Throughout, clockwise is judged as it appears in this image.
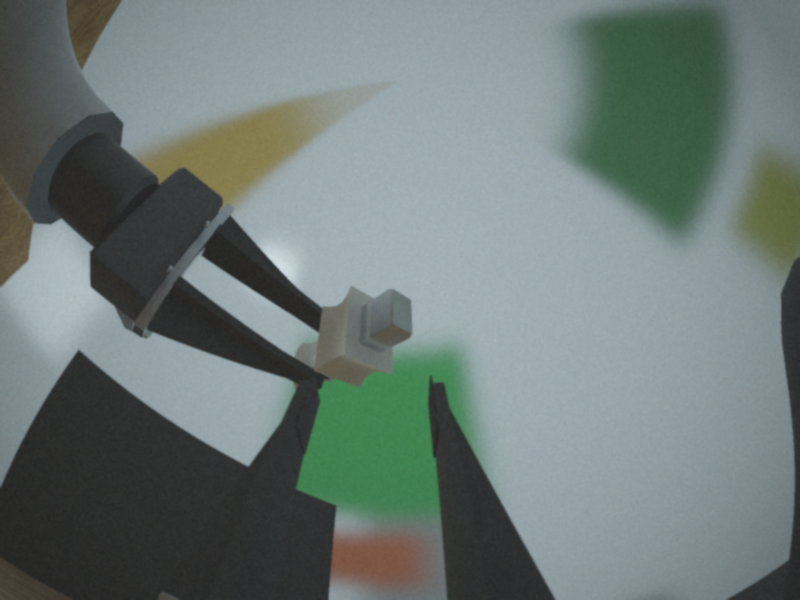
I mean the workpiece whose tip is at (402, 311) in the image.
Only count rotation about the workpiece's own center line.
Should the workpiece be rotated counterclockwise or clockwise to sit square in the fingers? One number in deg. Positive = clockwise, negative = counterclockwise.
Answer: 10
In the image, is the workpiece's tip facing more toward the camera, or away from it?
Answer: Toward
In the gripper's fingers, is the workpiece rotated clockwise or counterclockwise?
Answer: Counterclockwise
